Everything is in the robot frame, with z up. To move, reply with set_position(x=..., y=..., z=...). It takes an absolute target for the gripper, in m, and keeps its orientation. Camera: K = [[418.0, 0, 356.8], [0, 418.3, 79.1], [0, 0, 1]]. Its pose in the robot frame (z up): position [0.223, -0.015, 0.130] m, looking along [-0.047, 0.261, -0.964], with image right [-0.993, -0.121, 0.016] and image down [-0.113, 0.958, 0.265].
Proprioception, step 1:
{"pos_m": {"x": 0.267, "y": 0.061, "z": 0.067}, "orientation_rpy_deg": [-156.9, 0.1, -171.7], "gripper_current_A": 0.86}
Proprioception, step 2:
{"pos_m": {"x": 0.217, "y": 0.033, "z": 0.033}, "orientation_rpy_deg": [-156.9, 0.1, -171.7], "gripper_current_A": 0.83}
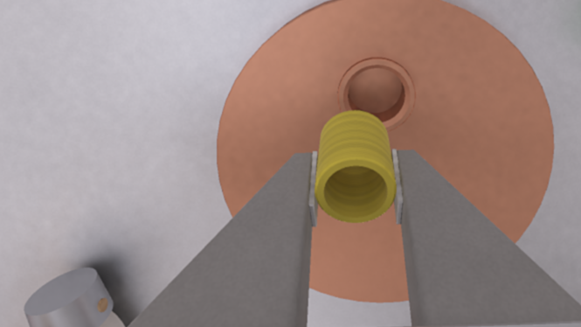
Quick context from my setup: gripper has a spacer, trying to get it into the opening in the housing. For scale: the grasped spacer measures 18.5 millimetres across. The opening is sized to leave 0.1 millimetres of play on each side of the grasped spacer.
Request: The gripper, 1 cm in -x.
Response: set_position(x=0.207, y=0.033, z=0.033)
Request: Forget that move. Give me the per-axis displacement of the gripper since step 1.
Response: {"x": -0.050, "y": -0.028, "z": -0.034}
